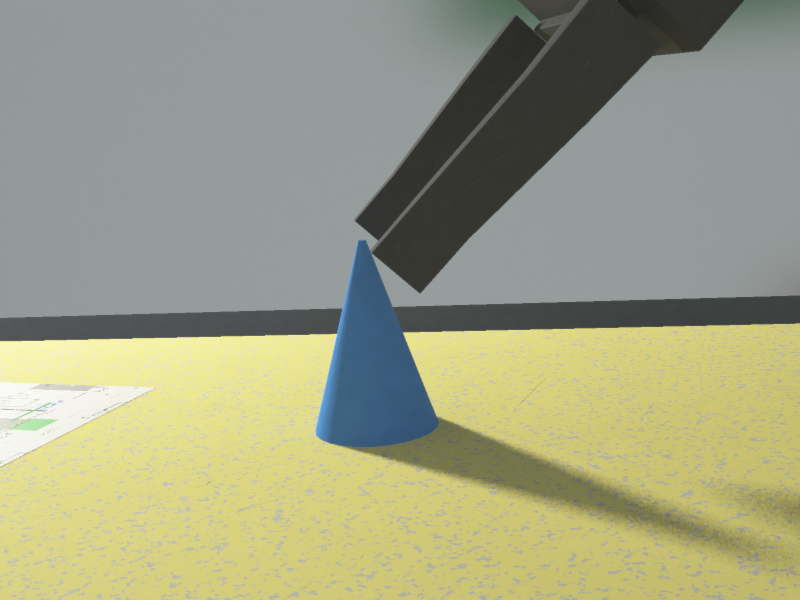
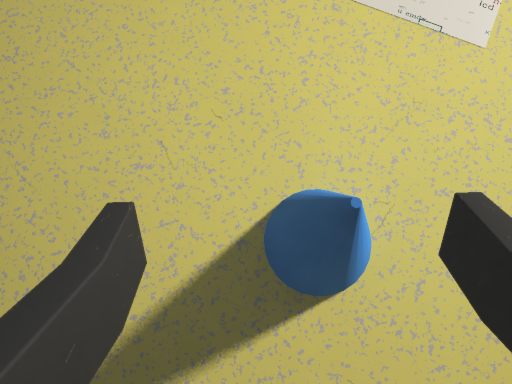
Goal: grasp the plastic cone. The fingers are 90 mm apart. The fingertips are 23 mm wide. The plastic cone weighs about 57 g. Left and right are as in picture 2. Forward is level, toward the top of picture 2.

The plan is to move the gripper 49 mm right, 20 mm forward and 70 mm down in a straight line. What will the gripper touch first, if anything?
The plastic cone
